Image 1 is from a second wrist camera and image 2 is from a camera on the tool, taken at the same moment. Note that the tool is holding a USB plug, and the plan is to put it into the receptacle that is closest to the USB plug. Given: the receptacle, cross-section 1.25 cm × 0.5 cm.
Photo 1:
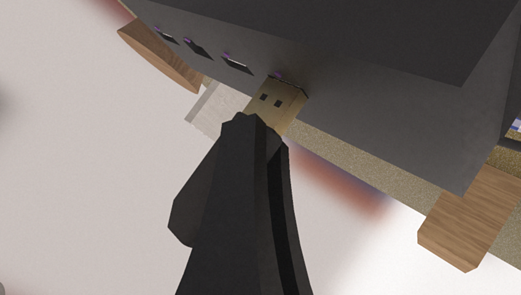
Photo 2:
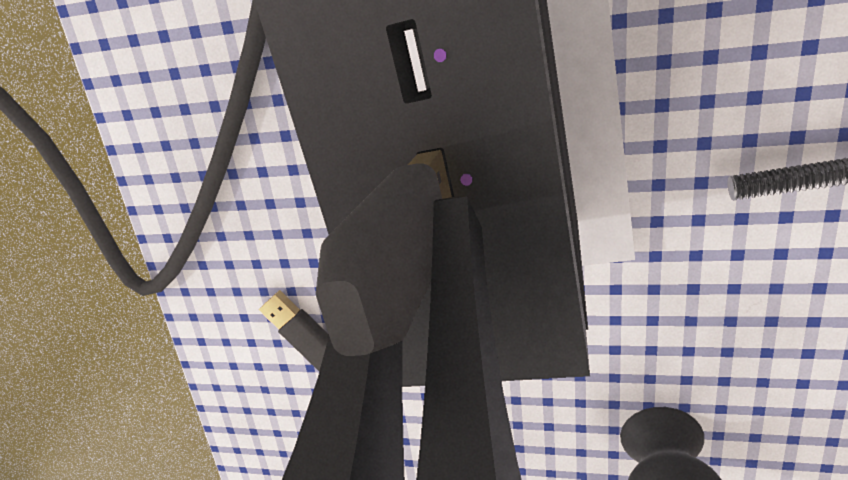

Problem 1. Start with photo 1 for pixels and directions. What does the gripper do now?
It's lined up and straight, so guide it straight in.
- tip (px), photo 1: (287, 87)
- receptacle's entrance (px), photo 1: (287, 86)
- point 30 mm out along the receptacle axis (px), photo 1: (217, 183)
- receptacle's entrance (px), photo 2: (437, 184)
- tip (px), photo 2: (436, 184)
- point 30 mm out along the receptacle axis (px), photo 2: (390, 253)
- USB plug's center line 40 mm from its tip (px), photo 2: (362, 293)
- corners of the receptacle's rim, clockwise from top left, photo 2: (415, 152), (443, 147), (458, 215), (431, 219)
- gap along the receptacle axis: 0 mm
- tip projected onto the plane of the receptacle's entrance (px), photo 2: (436, 184)
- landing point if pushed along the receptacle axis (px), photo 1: (287, 86)
